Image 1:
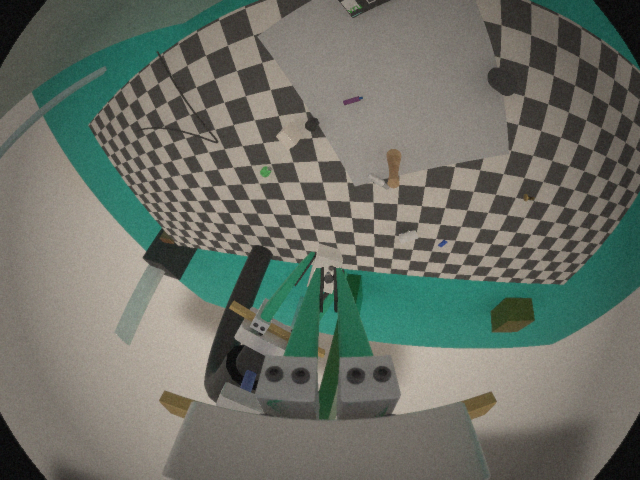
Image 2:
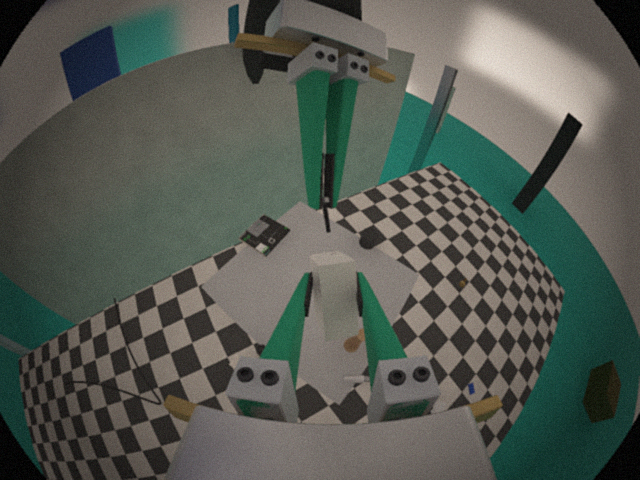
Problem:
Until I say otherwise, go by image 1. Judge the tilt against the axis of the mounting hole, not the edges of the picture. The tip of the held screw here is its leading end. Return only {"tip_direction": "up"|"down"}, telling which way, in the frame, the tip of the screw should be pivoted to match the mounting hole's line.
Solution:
{"tip_direction": "up"}

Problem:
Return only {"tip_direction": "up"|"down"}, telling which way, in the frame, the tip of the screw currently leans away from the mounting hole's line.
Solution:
{"tip_direction": "down"}

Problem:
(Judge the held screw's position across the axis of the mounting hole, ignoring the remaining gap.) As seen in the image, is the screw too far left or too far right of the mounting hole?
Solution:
Too far left
